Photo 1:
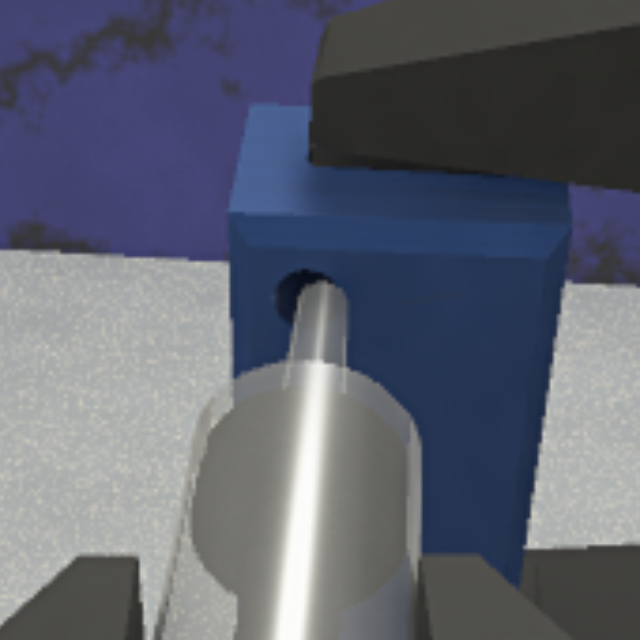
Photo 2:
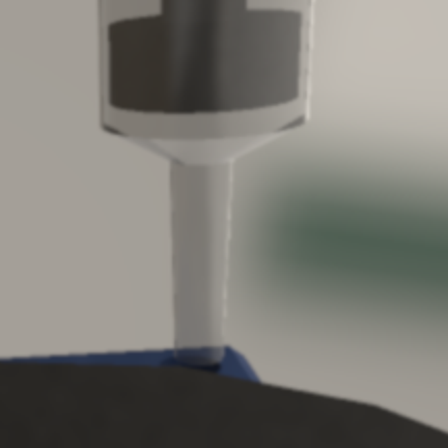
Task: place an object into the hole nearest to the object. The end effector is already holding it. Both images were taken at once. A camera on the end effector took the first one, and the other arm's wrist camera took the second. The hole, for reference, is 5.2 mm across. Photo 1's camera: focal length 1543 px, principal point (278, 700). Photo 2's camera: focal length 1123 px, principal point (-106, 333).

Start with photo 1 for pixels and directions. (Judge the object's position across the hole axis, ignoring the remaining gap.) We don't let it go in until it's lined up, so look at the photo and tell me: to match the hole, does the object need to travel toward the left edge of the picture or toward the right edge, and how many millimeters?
Toward the left edge, 1 mm
